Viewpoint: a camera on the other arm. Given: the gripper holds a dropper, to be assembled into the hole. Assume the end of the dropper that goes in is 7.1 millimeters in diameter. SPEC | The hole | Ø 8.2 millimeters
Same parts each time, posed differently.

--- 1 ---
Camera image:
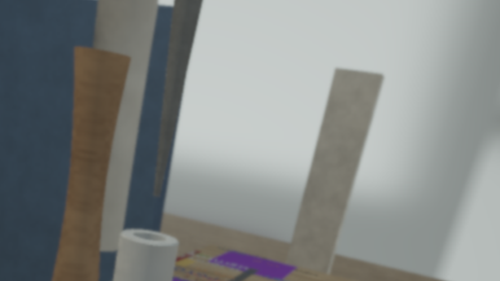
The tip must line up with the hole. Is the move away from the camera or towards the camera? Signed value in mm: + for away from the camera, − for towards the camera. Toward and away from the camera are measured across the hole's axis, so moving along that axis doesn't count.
0.0
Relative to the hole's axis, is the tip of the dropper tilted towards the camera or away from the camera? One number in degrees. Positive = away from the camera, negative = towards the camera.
0

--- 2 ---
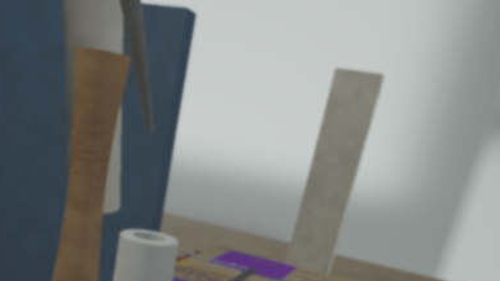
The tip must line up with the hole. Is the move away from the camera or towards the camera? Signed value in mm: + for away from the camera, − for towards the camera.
-4.0
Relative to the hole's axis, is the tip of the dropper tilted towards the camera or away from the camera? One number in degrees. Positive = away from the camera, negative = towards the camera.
+10

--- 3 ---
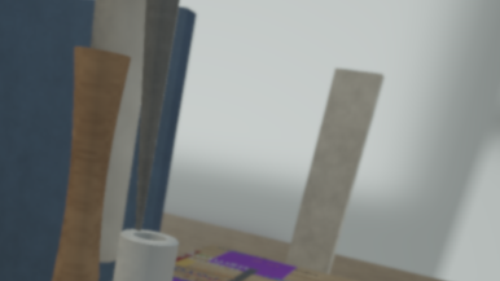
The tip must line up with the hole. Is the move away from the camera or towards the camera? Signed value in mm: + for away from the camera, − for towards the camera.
+1.7
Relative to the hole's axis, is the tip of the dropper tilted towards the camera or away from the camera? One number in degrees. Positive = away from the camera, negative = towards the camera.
+5

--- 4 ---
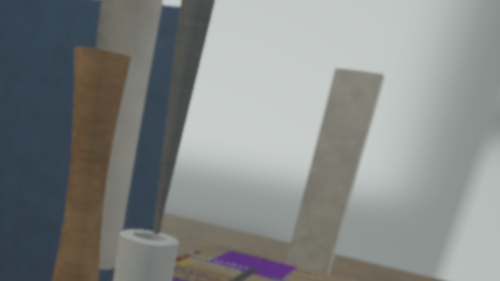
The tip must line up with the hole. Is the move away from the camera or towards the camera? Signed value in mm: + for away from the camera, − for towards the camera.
+1.8
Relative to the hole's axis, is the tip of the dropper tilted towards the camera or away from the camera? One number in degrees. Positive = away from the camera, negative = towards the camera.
-1

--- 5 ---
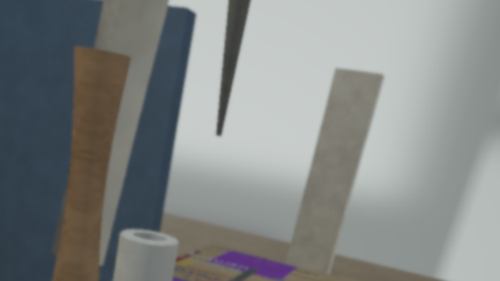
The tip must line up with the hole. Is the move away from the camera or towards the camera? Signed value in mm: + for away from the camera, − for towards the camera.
+3.4
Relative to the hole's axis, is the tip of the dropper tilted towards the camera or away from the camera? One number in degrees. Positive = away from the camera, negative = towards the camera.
+16

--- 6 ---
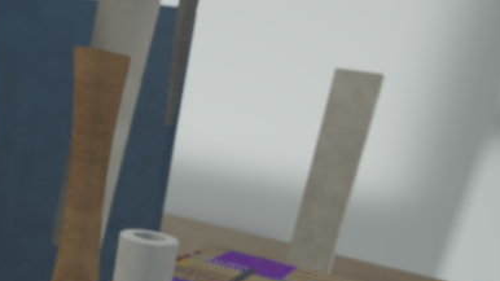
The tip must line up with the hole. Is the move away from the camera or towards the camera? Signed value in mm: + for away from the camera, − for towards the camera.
+0.2
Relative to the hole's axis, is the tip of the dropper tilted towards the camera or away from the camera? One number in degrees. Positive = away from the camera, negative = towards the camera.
0

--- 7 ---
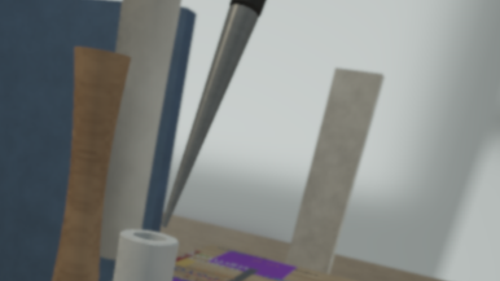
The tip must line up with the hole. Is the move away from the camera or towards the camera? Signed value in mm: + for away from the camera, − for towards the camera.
+4.1
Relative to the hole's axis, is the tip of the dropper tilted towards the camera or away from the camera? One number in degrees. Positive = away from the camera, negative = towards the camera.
-14

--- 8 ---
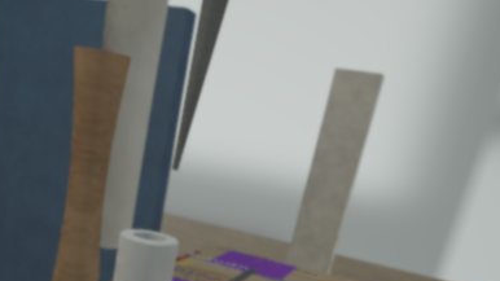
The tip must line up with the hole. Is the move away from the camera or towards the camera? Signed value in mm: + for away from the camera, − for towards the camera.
+1.6
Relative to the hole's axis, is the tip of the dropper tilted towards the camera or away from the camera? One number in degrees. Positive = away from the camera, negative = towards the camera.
+5
